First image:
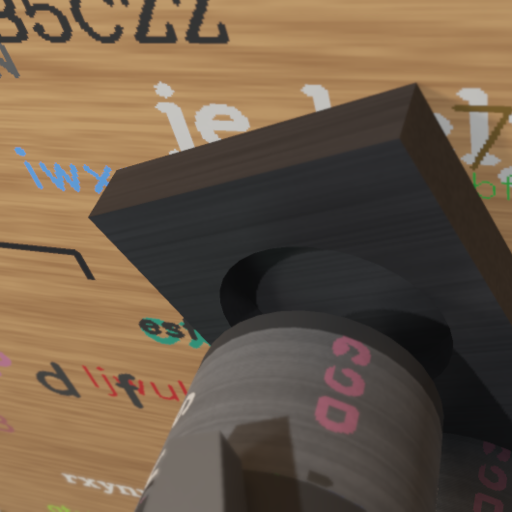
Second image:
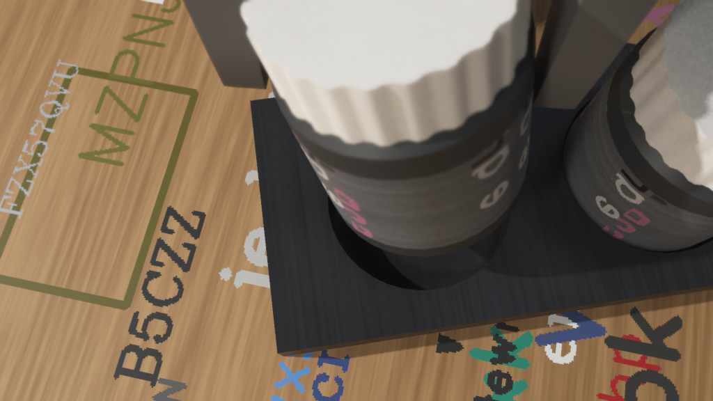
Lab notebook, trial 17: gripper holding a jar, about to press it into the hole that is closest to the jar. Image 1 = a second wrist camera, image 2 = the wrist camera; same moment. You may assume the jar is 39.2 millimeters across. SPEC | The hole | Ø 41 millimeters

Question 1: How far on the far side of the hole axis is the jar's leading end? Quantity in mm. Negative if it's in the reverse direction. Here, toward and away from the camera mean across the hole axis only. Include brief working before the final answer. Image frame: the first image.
The first image: leading end at x=319, y=399, hole at x=332, y=326
The second image: leading end at x=426, y=169, hole at x=419, y=199
Let g be the gap along the axis, d the offset away from the first image's camera, and s the offset to the right in the first image
s ≈ 1.5 mm
In the first image it looks 11.5 mm out along the axis: 0.84 g + 0.55 d = 11.5
In the second image it looks -0.5 mm across the axis (right is positive): 0.98 d + 0.21 s = -0.5
Solving: g = 14.2 mm, d = -0.8 mm
Final answer: -0.8

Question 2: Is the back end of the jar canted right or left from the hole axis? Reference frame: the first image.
Right

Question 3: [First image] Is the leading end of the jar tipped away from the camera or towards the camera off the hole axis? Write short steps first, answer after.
If it were straight, the jar would be seen about 62° from end-on
It's seen about 46° from end-on
Its back end leans 62 - 46 = 16° towards the camera, so its leading end points away from the camera
Final answer: Away
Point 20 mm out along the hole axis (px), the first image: x=300, y=429
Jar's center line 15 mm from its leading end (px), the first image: x=300, y=473
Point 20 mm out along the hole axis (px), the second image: x=429, y=166
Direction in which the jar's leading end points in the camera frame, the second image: [0.22, 0.44, 0.87]
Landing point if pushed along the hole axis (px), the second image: x=419, y=191
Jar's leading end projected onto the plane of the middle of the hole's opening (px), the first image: x=341, y=327
